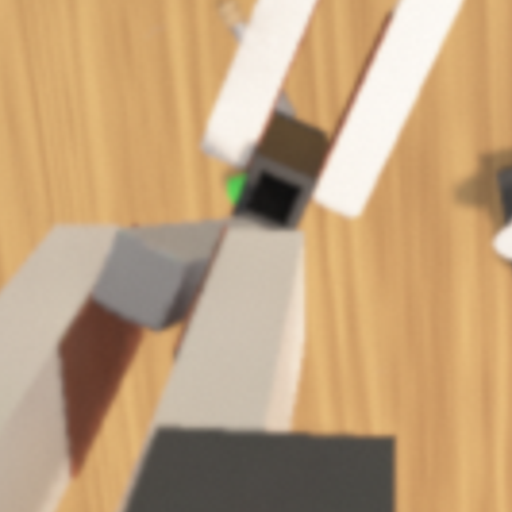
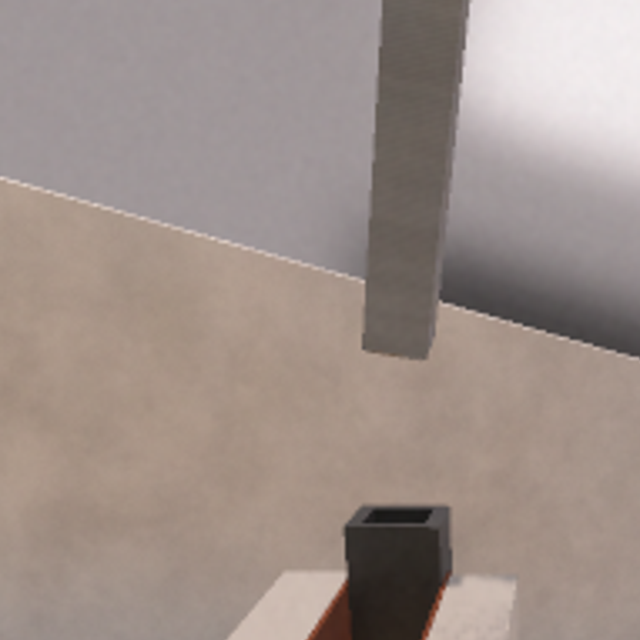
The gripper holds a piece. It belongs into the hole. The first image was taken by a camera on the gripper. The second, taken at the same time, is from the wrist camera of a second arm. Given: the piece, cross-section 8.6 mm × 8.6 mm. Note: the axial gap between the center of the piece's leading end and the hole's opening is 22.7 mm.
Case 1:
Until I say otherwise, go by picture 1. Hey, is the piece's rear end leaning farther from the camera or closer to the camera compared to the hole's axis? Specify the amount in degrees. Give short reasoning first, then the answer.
Leading end at (253, 249)
50 mm back along its center line: (193, 266)
If it were straight, that would be at (215, 372)
The difference has a component of 87.8 px closer to the camera
At about 6.72 px/mm, that's 87.8 / 6.72 = 13.1 mm
Its rear end leans asin(13.1 / 50) = 15° that way, so its leading end points farther from the camera
So: Closer, 15 degrees

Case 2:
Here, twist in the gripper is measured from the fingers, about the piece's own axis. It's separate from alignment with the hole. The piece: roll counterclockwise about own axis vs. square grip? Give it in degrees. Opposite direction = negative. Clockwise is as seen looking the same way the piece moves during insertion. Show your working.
Across its leading end, its midline runs from (244, 269) to (262, 229)
Square in the fingers, that would run from (253, 271) to (254, 227)
So it's rolled about 23° clockwise
So: -23

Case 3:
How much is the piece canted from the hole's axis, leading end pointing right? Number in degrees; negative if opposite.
8

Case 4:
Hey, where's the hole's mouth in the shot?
(273, 198)

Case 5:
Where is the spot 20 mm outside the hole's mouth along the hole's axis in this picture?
(263, 232)

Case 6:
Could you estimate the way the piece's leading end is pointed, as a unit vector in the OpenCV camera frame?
[0.16, -0.18, 0.97]

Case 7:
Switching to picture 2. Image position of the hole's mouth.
(399, 515)

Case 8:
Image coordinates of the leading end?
(398, 347)

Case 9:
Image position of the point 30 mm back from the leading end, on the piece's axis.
(419, 92)

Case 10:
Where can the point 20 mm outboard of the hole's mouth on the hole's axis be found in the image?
(392, 369)

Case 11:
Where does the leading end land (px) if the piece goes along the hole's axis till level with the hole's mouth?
(405, 511)

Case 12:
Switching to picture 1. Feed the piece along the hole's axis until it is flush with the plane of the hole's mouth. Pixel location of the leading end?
(266, 210)

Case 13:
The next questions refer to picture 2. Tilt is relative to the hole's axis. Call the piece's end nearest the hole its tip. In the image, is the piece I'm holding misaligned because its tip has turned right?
No

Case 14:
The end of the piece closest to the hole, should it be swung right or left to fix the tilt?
It should be swung right.
